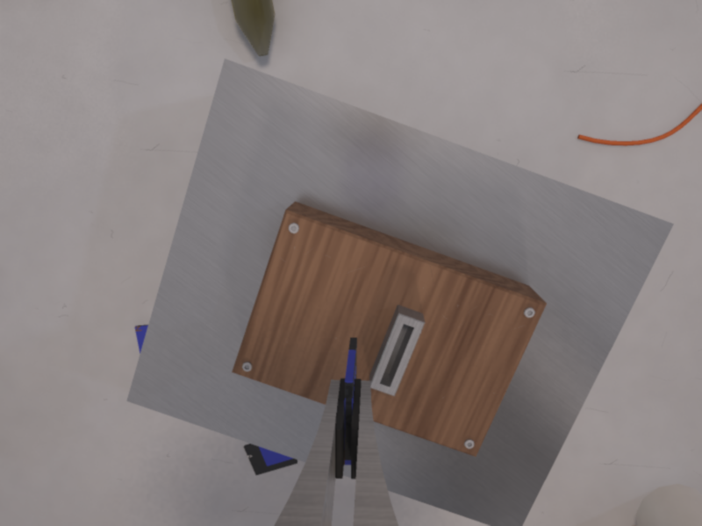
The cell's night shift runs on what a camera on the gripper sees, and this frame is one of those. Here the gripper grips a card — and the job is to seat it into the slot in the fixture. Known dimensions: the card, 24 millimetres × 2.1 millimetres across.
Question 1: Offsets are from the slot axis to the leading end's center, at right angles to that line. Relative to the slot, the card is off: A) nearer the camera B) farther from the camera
A
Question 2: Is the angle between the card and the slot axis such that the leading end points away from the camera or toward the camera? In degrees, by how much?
0°
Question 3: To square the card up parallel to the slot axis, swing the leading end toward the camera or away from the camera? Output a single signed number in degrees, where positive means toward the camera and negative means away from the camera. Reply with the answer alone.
0
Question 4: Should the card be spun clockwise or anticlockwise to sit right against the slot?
clockwise
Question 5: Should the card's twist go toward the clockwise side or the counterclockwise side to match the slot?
clockwise
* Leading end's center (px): x=353, y=373
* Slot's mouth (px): x=396, y=356
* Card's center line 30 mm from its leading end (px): x=348, y=420
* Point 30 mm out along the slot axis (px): x=399, y=390
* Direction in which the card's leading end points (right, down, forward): [0.04, -0.23, 0.97]
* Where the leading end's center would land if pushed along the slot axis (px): x=357, y=331
